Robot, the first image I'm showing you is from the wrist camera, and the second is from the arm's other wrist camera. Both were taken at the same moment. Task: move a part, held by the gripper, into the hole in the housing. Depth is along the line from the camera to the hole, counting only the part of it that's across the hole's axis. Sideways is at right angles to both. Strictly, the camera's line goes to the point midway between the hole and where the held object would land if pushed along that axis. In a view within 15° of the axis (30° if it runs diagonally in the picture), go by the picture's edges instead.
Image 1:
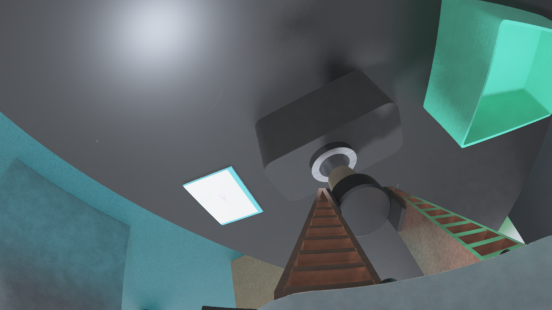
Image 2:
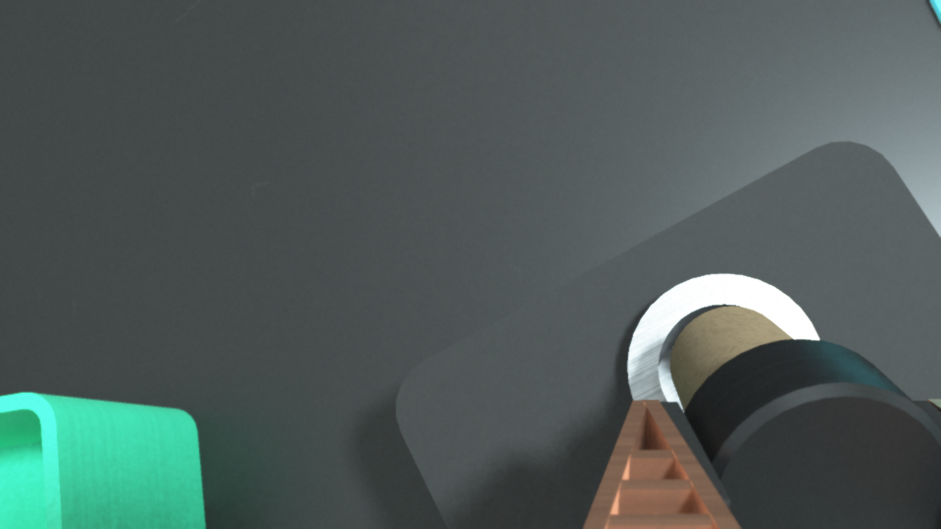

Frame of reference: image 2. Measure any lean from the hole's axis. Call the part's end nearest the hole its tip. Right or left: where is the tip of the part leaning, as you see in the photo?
left

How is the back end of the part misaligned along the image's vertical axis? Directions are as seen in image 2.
Tilted down

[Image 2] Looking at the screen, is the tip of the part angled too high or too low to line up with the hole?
Too high

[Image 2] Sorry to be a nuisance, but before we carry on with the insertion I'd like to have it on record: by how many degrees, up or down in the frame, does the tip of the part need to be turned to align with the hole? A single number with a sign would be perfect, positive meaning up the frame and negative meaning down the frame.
-27°
